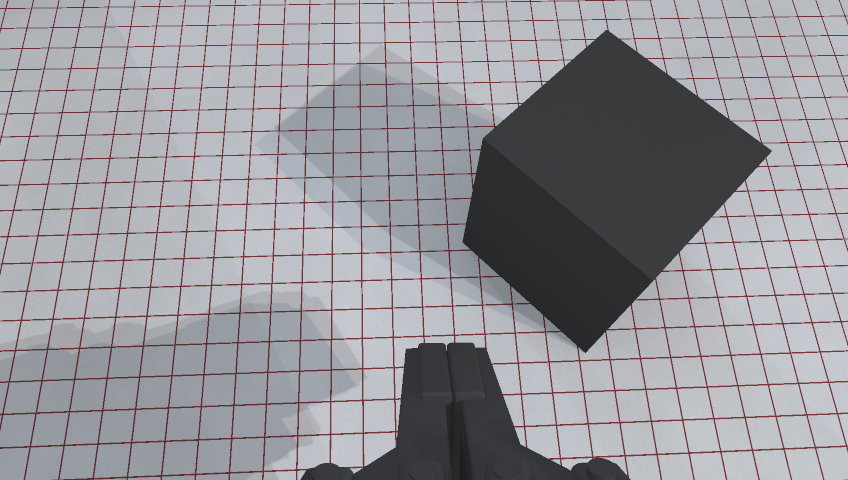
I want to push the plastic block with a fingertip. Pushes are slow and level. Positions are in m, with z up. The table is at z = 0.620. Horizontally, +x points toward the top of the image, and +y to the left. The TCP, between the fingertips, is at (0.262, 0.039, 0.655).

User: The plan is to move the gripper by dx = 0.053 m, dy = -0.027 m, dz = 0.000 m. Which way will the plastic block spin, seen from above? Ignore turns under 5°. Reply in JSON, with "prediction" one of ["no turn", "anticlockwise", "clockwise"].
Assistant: {"prediction": "clockwise"}

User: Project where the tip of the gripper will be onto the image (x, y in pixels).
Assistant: (549, 178)
